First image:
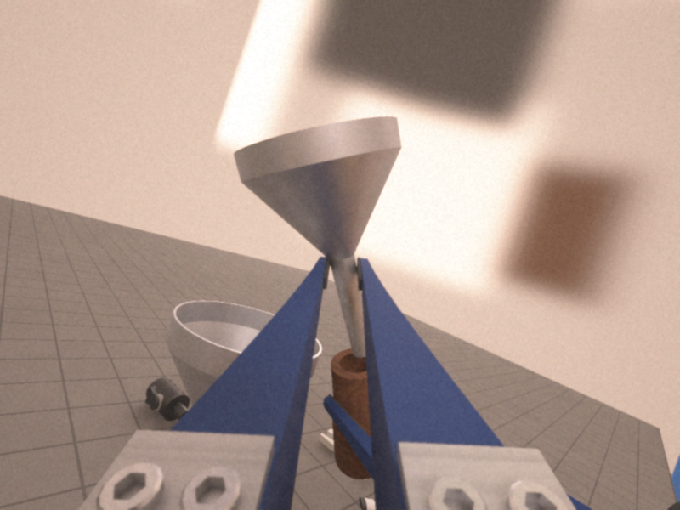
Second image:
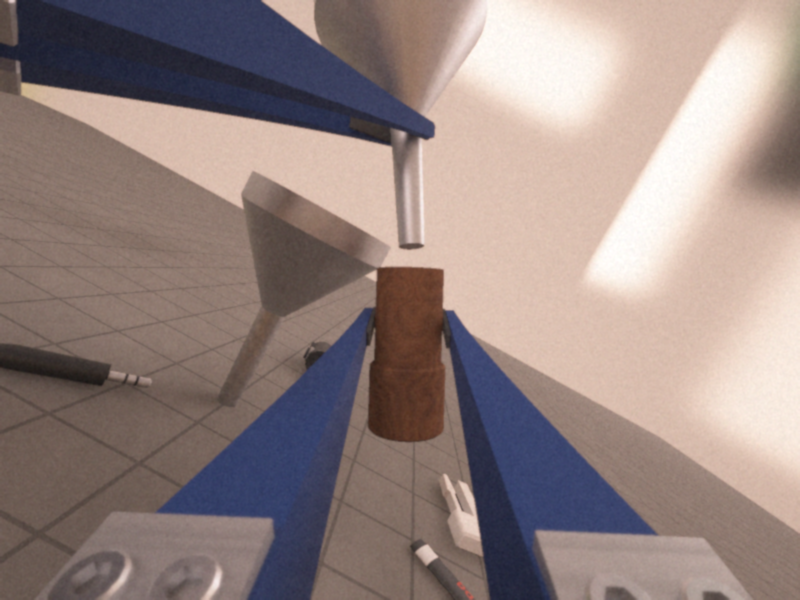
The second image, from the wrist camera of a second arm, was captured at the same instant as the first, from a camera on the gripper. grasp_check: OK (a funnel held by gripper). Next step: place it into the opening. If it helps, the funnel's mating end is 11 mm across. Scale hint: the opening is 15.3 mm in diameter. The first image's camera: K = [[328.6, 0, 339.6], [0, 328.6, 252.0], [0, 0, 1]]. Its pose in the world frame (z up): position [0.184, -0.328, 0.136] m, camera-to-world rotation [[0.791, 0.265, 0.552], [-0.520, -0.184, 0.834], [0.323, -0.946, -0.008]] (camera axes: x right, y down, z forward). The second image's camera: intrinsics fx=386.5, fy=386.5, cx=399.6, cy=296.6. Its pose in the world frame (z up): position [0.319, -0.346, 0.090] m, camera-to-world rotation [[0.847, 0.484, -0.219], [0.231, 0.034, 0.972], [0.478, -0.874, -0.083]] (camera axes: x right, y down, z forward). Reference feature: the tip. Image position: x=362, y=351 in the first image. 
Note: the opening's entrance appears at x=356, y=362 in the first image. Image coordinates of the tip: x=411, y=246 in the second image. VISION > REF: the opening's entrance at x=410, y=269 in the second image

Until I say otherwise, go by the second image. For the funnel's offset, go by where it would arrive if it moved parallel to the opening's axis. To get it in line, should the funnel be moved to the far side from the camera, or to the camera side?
To the far side from the camera, 4 mm.

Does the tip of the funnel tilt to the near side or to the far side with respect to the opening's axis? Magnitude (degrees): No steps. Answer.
8.1° to the near side

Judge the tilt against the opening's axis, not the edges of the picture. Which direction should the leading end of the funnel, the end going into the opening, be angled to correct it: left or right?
left

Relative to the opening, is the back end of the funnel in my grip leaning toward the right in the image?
No
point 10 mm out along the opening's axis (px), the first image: x=355, y=343
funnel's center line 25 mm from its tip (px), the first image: x=351, y=300
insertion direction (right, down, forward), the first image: [0.06, 0.96, 0.29]
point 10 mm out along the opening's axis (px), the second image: x=411, y=240
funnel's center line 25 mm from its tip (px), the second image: x=408, y=176
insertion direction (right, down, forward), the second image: [-0.03, 1.00, 0.01]
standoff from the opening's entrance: 7 mm
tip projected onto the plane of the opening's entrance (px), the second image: x=410, y=268
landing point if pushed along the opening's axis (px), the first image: x=363, y=366

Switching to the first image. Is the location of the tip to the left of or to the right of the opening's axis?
right
